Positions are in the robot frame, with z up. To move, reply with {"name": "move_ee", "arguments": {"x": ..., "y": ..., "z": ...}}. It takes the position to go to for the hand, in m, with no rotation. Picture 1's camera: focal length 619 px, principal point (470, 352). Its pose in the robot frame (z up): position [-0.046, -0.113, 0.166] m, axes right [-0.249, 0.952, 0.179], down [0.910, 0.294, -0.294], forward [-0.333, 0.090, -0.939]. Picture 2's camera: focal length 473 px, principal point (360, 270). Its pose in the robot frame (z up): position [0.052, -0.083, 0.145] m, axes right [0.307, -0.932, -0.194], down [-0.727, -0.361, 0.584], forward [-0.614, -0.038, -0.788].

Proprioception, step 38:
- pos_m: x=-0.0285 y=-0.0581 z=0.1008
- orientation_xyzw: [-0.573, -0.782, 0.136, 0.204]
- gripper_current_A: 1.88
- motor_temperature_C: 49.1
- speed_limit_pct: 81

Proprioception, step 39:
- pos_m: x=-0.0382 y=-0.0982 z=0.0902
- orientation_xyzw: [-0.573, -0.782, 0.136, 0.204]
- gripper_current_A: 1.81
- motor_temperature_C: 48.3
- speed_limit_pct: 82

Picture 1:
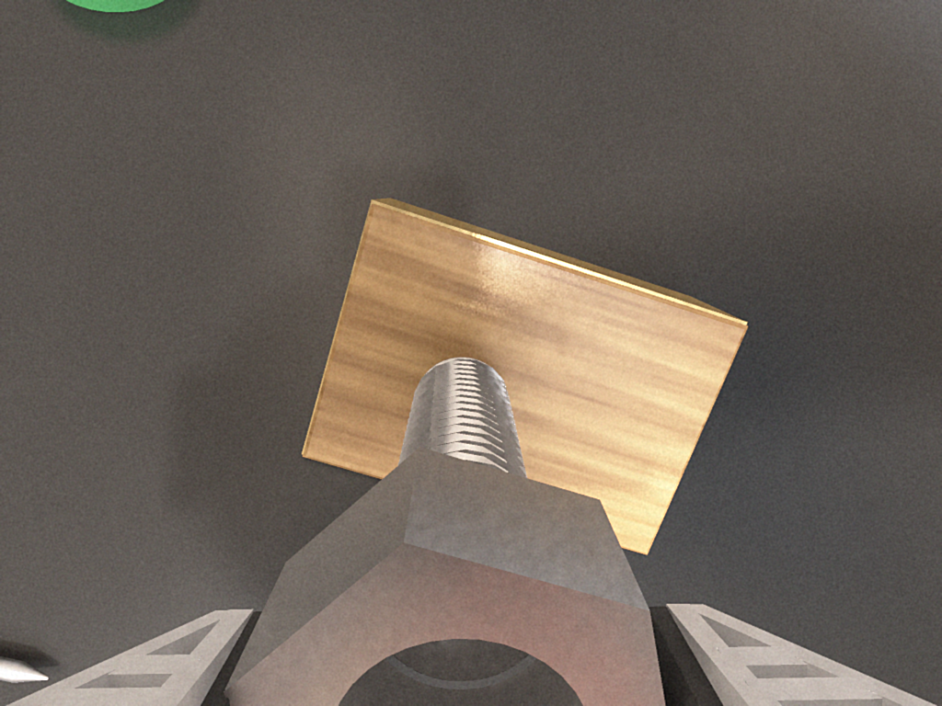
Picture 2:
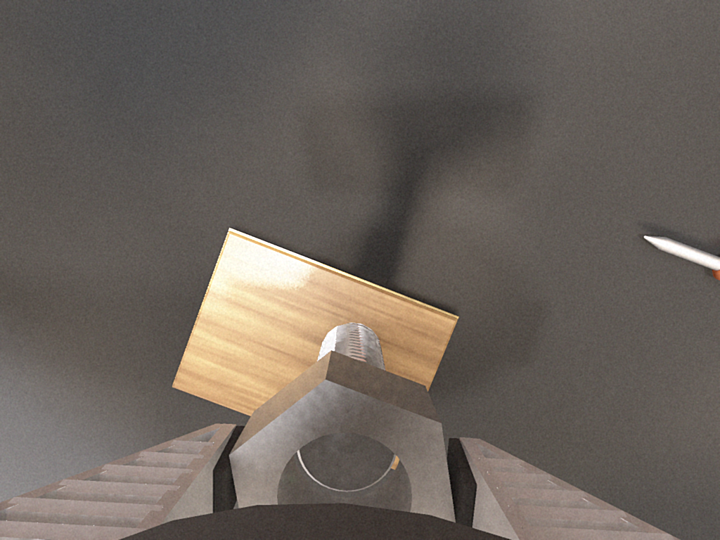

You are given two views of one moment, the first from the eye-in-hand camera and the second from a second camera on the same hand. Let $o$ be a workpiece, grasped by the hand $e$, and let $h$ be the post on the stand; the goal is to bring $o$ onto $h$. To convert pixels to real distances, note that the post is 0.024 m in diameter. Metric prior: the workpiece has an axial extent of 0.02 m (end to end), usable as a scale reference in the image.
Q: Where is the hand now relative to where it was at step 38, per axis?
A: x=-0.0097 y=-0.0401 z=-0.0106

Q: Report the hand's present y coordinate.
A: -0.0982 m
